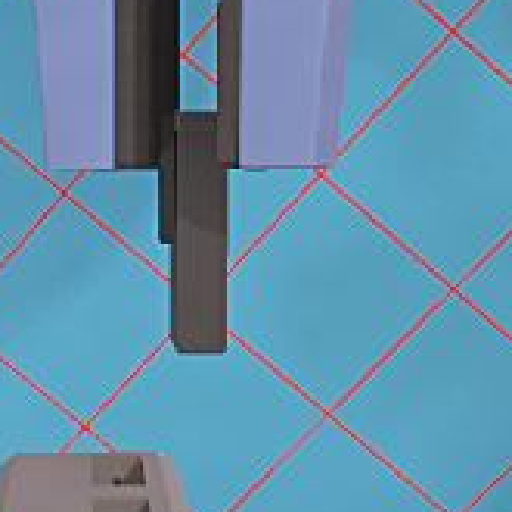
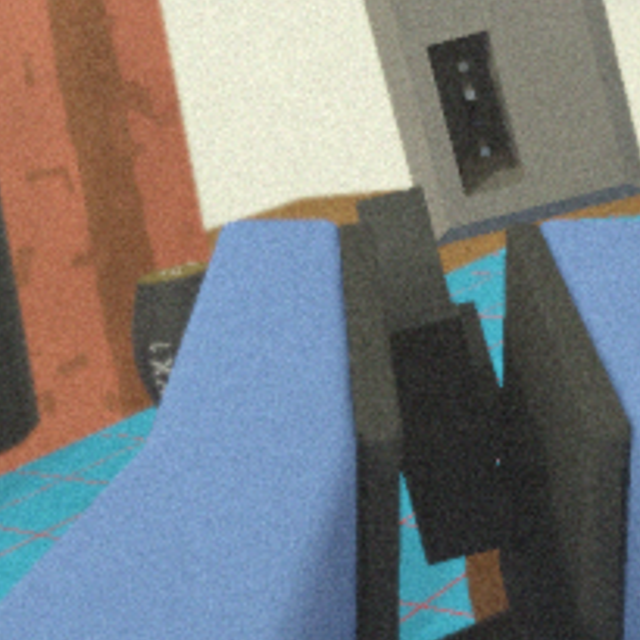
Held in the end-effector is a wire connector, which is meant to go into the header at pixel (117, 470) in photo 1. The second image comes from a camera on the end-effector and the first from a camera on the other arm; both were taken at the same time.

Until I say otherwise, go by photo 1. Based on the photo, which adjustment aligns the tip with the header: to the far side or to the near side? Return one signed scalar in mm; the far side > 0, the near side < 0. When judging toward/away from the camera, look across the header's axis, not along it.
-7

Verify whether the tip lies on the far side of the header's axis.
Yes

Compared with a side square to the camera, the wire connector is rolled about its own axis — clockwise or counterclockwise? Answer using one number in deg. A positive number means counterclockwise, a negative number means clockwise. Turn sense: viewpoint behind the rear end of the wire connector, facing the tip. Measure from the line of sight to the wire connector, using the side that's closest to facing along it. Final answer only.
4

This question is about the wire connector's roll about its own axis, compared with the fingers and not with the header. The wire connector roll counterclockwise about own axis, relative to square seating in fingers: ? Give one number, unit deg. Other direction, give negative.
15

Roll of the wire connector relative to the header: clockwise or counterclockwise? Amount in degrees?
0°

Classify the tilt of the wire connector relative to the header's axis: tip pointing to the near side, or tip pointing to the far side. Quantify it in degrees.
2° to the near side
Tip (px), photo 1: (196, 347)
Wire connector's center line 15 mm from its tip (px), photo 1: (197, 201)
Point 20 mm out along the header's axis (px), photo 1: (116, 270)
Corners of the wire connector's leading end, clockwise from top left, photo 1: (169, 340), (215, 340), (226, 354), (175, 354)
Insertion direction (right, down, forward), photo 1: [0.01, 0.99, 0.13]
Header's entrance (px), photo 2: (476, 114)
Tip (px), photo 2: (409, 272)
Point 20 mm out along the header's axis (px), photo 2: (514, 194)
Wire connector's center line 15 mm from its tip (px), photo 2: (428, 369)
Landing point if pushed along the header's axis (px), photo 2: (398, 219)
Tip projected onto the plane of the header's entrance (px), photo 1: (196, 455)
